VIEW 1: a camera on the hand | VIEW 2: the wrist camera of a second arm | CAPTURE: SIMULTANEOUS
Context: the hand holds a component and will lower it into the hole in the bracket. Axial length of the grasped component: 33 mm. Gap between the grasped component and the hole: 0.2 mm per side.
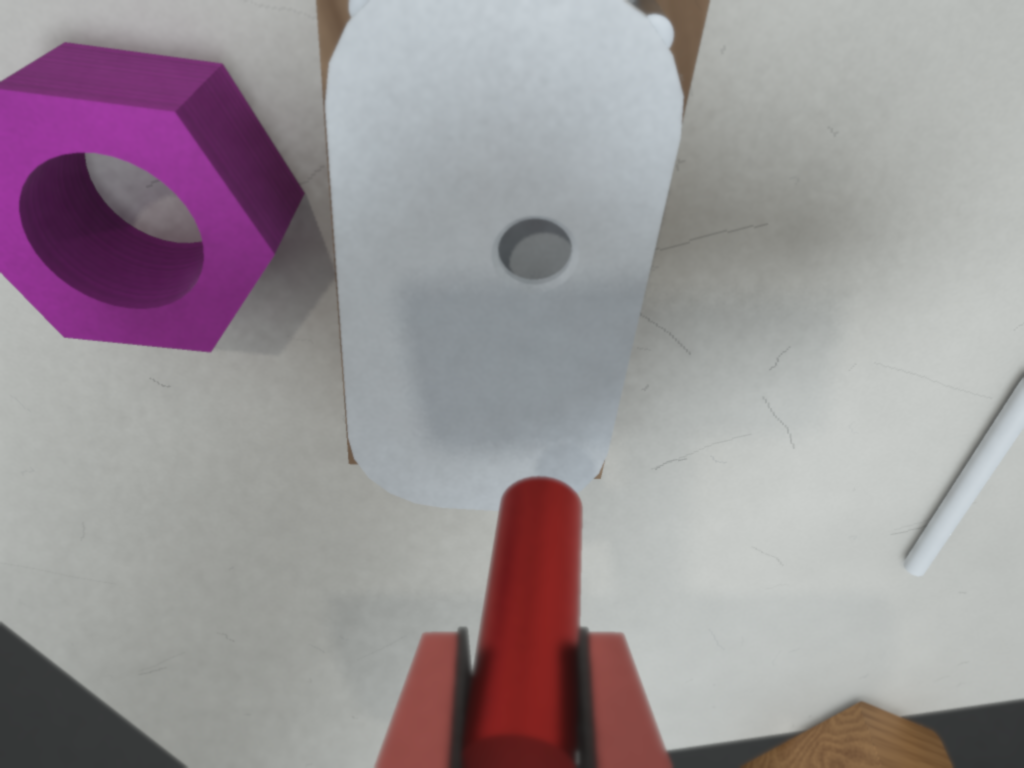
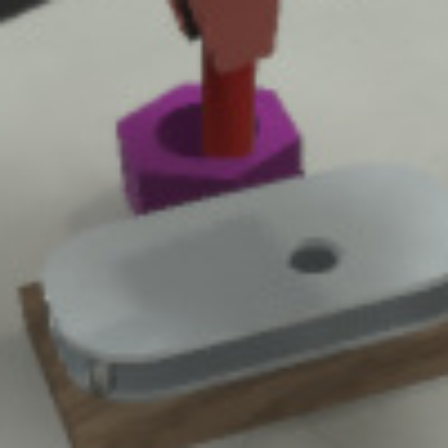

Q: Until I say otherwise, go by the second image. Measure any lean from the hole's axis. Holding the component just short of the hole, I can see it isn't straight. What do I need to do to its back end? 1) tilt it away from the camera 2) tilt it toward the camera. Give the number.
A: 2
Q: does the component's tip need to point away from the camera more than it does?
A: yes
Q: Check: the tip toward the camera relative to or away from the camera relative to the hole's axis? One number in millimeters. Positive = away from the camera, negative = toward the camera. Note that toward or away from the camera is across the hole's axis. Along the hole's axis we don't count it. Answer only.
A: -6.7
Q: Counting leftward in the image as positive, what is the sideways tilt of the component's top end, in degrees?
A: -4.8°
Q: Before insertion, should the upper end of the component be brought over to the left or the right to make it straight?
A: left
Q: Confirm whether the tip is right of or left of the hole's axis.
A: left
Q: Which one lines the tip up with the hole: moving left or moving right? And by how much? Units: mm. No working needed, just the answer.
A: right, 15.4 mm
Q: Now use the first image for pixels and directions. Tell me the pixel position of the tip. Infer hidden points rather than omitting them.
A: (541, 508)
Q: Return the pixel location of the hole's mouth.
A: (535, 255)
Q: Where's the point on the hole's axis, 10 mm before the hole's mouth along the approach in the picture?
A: (536, 294)
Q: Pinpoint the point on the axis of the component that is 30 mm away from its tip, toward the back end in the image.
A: (519, 740)
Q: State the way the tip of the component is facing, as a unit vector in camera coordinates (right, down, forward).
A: [0.08, -0.52, 0.85]
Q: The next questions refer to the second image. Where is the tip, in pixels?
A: (227, 148)
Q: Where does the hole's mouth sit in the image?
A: (313, 255)
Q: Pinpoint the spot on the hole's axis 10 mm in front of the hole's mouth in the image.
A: (311, 215)
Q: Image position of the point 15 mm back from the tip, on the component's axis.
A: (229, 75)
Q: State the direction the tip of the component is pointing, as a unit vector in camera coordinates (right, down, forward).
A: [-0.04, 0.81, 0.58]
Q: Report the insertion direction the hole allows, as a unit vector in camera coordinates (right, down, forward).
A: [0.03, 0.72, 0.69]
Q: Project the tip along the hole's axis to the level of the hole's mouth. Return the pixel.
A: (238, 280)
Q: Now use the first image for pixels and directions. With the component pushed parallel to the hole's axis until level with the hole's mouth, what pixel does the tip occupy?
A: (535, 351)
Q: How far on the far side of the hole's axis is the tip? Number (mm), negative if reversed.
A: 16.8
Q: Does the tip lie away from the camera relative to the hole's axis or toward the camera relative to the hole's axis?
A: away
